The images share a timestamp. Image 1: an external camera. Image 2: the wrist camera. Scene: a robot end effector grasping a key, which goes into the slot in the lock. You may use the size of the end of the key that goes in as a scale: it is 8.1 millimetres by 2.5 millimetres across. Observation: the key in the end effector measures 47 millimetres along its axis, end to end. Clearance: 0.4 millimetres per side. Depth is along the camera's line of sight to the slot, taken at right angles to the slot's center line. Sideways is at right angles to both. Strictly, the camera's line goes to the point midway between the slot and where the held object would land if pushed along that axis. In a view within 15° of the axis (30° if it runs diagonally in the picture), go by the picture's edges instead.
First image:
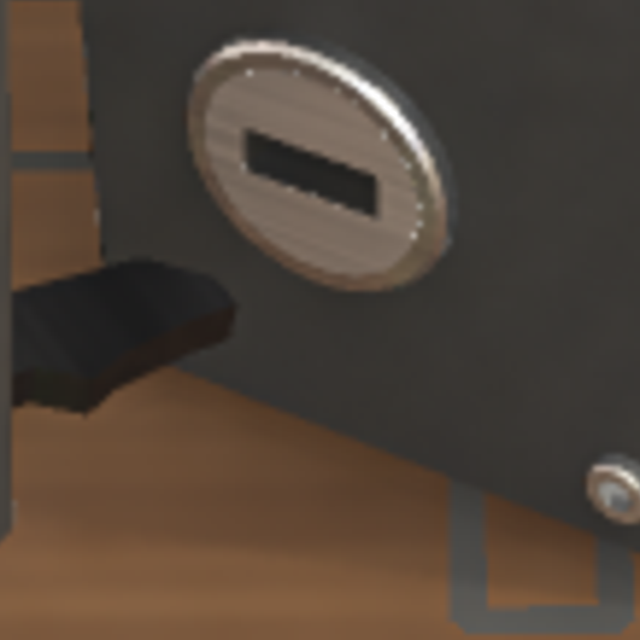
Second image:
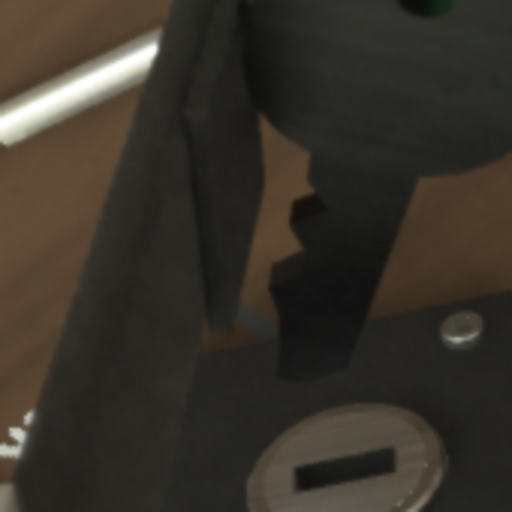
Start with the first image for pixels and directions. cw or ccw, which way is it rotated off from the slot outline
cw
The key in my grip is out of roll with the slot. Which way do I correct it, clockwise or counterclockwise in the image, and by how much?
Counterclockwise, by 6°.
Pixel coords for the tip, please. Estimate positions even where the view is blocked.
(222, 308)
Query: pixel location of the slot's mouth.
(310, 172)
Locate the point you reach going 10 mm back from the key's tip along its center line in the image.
(62, 349)
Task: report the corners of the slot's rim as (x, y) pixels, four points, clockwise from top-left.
(242, 126), (377, 175), (379, 219), (245, 170)
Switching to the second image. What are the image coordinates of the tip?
(291, 368)
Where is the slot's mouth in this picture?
(344, 470)
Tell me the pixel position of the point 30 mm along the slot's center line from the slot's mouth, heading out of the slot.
(252, 187)
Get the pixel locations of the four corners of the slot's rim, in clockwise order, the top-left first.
(293, 467), (395, 446), (396, 472), (293, 494)
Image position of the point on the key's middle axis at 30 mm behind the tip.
(380, 112)
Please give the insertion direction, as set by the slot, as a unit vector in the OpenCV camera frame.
[0.17, 0.81, 0.57]
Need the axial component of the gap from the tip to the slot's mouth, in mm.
12 mm
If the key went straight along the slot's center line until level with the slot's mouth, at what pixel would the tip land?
(326, 472)
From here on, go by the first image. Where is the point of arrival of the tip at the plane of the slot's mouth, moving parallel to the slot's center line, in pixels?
(335, 184)
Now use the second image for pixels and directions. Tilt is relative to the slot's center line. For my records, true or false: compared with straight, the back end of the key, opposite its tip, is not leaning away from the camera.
True
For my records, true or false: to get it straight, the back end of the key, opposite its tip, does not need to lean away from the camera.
False
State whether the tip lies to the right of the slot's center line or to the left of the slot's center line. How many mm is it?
left, 2 mm
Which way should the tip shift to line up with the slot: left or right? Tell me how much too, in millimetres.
right, 2 mm
